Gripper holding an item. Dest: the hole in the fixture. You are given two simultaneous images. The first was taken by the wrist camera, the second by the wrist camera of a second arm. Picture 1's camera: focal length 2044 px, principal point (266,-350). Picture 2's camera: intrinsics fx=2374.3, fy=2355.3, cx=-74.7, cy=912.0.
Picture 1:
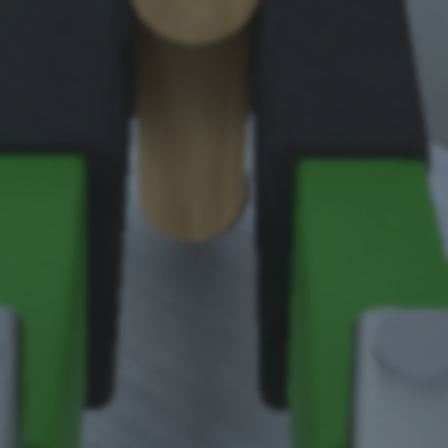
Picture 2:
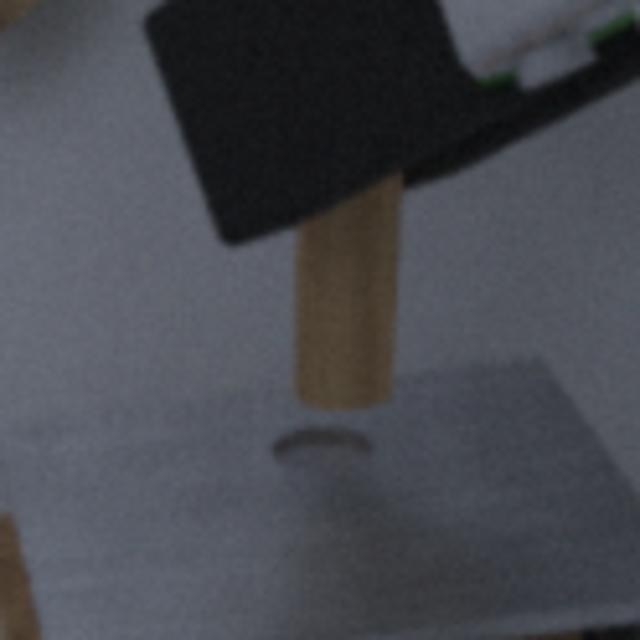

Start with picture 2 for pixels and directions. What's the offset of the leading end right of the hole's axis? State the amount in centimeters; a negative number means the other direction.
0.17
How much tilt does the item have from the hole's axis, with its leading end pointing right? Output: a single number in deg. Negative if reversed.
-1
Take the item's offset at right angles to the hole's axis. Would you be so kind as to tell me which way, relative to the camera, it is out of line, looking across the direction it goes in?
Toward the camera
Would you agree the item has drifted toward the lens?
Yes
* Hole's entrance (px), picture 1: (197,188)
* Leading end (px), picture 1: (191,189)
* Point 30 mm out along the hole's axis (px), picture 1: (186,36)
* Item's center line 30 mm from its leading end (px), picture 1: (194,25)
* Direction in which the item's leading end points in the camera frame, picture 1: [-0.04, 0.60, 0.80]
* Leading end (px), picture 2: (342,390)
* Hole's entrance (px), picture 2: (322,449)
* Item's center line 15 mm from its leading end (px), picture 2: (348,225)
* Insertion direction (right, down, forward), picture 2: [0.09, 0.79, 0.61]
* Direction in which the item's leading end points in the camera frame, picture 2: [0.07, 0.81, 0.58]
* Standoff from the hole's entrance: 0.68 cm
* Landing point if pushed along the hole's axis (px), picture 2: (341,460)
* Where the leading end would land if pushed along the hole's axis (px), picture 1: (193,220)
